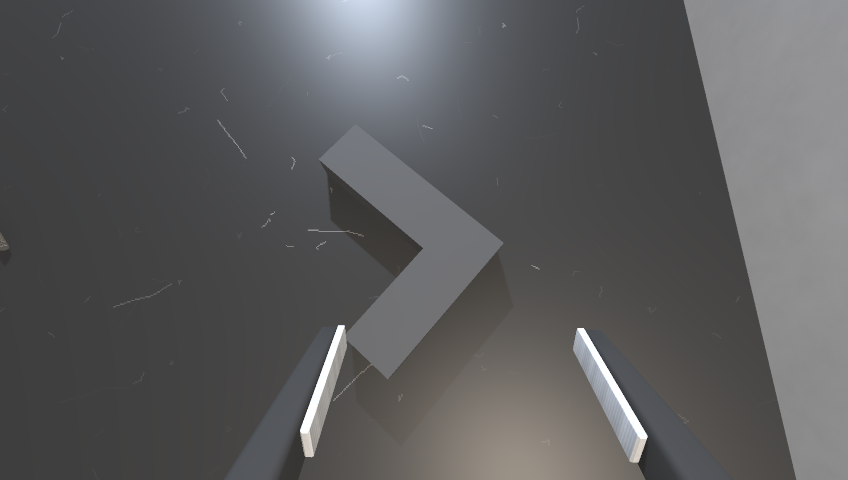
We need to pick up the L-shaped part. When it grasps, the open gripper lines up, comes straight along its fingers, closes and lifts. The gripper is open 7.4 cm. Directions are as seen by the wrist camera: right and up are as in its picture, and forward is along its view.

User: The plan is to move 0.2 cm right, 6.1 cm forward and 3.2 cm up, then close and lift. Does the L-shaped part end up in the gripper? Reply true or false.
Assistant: true
